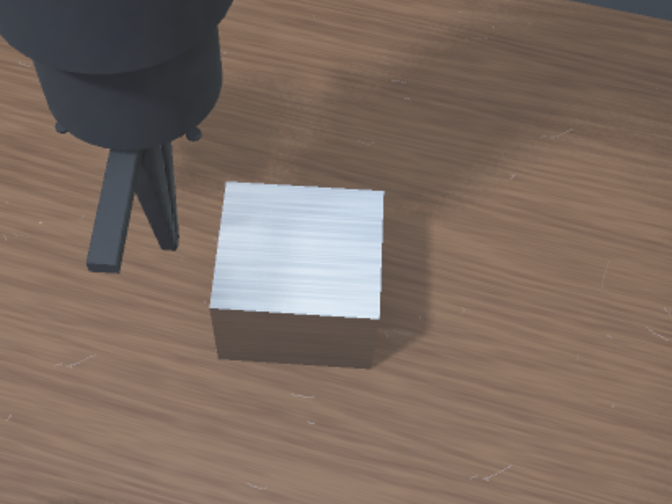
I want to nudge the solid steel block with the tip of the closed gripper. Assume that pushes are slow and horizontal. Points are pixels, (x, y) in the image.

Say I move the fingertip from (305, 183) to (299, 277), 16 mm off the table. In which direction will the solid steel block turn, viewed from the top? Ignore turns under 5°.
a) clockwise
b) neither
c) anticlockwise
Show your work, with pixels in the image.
In the image, it goes mostly down.
The center of mass is at (299, 276). Projected to the push's height, it's at (299, 286).
The push's line passes through the center of mass.
Pushing down, through the center of mass, slides it with almost no turn.
Answer: b
